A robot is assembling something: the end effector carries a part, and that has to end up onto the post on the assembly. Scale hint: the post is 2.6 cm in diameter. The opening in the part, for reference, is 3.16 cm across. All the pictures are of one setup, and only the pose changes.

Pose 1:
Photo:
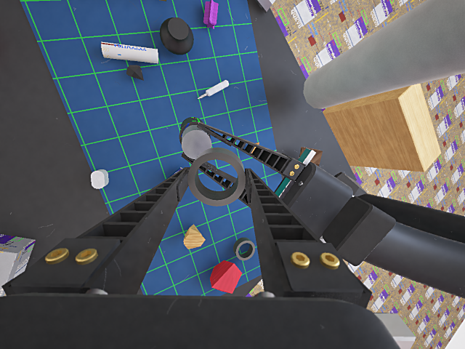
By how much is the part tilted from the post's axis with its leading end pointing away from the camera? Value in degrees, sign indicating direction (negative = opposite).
4
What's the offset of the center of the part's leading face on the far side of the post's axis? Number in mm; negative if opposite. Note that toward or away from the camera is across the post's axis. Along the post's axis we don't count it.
21.0
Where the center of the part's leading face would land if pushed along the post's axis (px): (213, 163)
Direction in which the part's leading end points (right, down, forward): [0.01, -0.36, 0.93]
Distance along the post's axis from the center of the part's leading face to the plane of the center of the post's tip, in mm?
Can't tell exactly when looking along the axis: roughly 15 to 33 mm. A look from the side would help.

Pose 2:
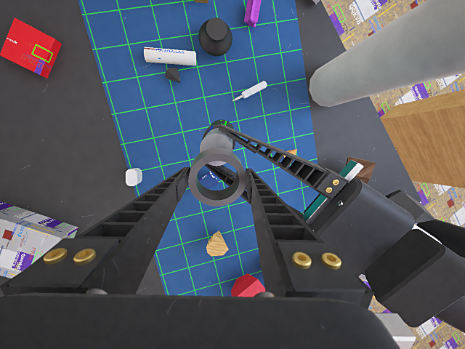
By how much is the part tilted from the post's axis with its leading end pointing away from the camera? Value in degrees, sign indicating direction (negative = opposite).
-2
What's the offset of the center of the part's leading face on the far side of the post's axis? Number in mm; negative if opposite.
16.9
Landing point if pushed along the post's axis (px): (217, 171)
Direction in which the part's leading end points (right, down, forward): [-0.10, -0.41, 0.91]
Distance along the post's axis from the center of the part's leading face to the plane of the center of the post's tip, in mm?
Can't tell exactly when looking along the axis: roughly 0 to 11 mm. A look from the side would help.

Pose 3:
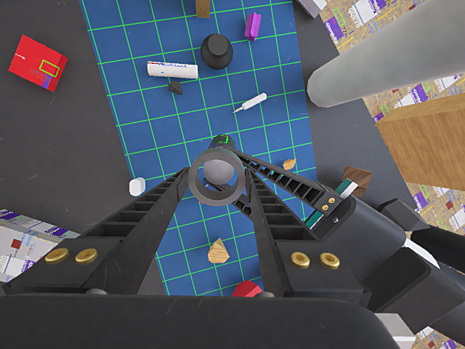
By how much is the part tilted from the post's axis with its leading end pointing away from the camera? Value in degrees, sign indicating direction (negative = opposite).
0
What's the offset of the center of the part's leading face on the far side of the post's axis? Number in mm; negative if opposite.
0.0
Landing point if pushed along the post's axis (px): (218, 170)
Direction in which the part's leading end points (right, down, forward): [0.01, -0.36, 0.93]
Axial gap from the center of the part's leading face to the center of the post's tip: 7.0 mm

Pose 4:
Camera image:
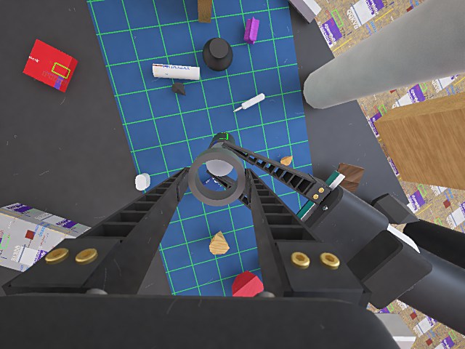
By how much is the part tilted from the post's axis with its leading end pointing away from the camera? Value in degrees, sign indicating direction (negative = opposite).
0
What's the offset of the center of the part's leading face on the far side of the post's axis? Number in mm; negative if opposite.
0.1
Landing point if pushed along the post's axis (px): (219, 163)
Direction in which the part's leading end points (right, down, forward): [0.01, -0.36, 0.93]
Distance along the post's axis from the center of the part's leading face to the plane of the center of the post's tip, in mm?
Can't tell exactly from this far: roughly 16 to 35 mm. A closer look would settle it.

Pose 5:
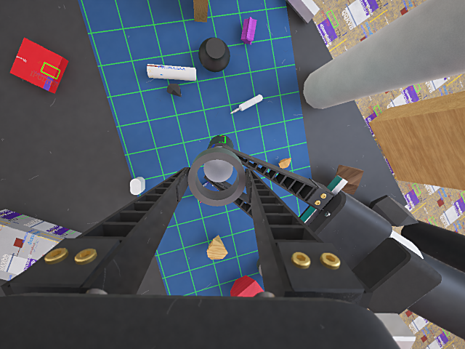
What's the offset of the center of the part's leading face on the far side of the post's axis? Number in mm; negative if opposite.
-2.2
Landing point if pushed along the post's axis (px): (218, 166)
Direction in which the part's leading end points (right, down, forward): [-0.06, -0.36, 0.93]
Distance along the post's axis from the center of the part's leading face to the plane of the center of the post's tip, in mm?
Can't tell exactly from this far: roughly 7 to 25 mm. A closer look would settle it.

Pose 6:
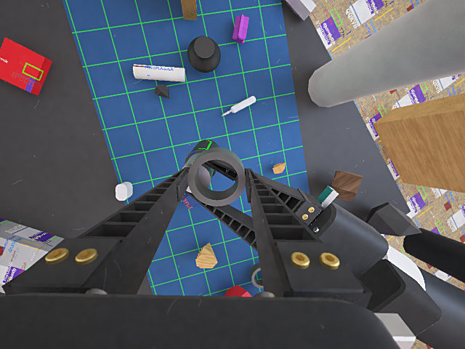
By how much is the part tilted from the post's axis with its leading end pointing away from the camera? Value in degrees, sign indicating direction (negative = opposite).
0
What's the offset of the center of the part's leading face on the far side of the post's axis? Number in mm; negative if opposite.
-11.1
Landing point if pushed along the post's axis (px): (218, 173)
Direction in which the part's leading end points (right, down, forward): [0.01, -0.36, 0.93]
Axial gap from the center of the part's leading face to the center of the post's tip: 0.2 mm

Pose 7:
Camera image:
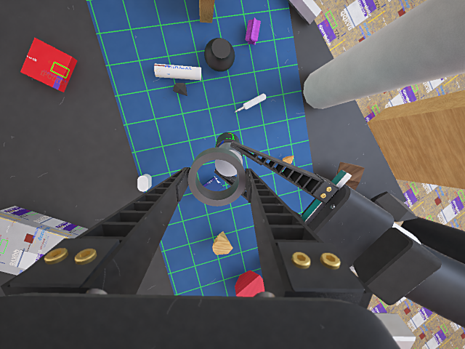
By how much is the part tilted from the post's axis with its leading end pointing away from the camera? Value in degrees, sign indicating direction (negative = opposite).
0
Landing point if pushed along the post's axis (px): (218, 163)
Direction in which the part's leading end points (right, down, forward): [-0.07, -0.35, 0.93]
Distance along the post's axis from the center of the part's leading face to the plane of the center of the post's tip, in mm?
Can't tell exactly from this far: roughly 15 to 34 mm. A closer look would settle it.

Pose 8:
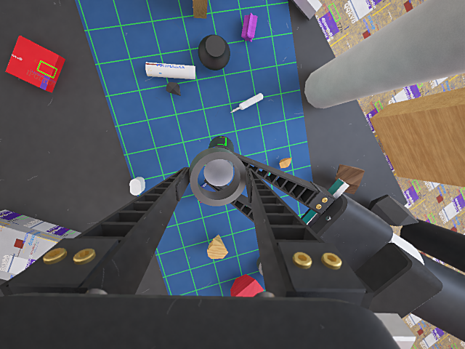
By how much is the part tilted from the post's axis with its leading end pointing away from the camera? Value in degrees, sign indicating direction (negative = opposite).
4
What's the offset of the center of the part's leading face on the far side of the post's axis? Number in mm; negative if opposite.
-4.9
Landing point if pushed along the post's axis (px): (216, 167)
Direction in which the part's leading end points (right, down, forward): [-0.26, -0.33, 0.91]
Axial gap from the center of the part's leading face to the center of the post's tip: 14.4 mm
